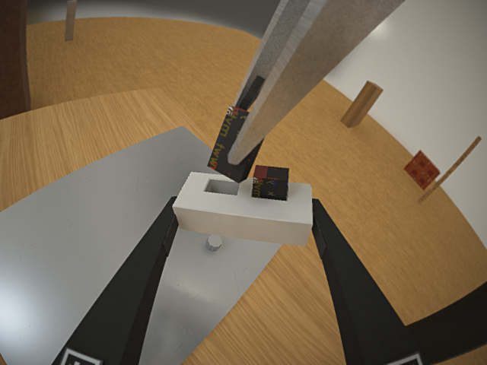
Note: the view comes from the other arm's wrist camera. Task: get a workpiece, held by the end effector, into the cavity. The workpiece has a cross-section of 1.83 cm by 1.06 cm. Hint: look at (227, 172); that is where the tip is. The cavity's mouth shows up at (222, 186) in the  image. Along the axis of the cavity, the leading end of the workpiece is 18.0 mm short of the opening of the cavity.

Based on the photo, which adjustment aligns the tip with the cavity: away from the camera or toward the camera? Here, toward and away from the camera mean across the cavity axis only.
Away

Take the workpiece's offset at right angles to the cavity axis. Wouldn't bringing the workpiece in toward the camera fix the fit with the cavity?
No

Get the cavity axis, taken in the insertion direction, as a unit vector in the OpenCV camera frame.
[0.02, 0.76, 0.65]

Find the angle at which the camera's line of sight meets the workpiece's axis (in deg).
70°

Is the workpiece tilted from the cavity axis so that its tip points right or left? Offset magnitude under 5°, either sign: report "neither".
Left

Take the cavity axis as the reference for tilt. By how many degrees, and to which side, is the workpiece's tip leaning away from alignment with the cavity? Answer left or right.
25 degrees, left

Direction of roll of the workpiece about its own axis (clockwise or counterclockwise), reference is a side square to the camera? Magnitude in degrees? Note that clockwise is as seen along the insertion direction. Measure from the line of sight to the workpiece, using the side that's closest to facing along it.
Clockwise, 20°

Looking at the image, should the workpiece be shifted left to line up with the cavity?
Yes

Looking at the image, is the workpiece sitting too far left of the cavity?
No

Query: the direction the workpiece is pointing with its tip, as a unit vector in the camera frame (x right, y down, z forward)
[-0.37, 0.86, 0.35]

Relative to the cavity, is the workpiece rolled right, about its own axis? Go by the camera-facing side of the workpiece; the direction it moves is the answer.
No

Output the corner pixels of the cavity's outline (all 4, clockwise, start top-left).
(209, 178), (240, 181), (236, 194), (204, 190)

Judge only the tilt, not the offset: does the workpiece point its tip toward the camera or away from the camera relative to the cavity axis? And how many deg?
Toward, 16°

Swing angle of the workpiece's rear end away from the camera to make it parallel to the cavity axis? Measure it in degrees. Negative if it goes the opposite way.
-16

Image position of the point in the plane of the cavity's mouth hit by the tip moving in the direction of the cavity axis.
(229, 198)
